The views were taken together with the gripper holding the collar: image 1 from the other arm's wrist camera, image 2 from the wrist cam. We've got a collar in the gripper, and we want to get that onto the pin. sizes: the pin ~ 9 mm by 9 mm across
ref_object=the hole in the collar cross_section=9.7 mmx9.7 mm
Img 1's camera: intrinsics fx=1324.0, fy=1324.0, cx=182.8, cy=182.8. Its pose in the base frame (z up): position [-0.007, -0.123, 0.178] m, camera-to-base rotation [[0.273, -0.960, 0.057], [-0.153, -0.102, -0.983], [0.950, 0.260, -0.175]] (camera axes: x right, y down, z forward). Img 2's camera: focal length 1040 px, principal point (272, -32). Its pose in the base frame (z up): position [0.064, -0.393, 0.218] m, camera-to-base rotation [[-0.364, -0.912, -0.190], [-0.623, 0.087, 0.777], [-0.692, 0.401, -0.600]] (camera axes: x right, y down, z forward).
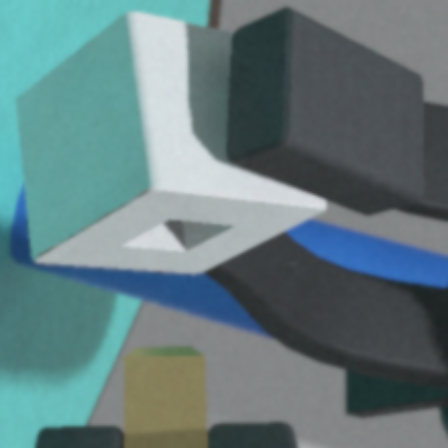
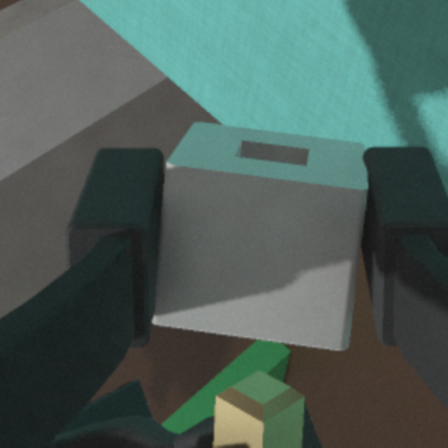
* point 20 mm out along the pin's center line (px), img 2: (267, 255)

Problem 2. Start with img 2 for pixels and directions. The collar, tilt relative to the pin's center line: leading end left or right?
left

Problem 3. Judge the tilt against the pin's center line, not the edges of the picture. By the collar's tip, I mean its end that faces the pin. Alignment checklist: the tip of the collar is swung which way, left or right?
left

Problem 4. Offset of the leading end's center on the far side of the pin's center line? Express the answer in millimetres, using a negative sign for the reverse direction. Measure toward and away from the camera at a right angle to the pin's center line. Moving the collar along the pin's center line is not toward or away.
-1.4
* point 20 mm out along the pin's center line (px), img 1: (161, 188)
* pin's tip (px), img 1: (164, 353)
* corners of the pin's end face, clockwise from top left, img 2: (230, 386), (259, 370), (290, 386), (262, 404)
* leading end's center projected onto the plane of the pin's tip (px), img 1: (180, 352)
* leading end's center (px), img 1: (178, 236)
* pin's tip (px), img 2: (260, 386)
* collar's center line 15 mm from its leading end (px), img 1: (161, 118)

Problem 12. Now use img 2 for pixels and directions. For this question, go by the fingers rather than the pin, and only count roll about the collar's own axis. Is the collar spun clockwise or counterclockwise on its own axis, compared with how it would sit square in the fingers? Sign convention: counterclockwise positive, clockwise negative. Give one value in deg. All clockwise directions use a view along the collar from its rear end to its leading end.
-4.7
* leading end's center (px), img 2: (256, 300)
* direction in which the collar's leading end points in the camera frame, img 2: [-0.11, 0.99, 0.07]
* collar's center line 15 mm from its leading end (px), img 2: (268, 194)

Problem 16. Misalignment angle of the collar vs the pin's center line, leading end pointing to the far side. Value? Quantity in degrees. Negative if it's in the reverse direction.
-5.9

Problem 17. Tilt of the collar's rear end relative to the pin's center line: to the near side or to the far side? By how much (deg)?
5.9 deg to the far side
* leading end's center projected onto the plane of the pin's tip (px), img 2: (251, 392)
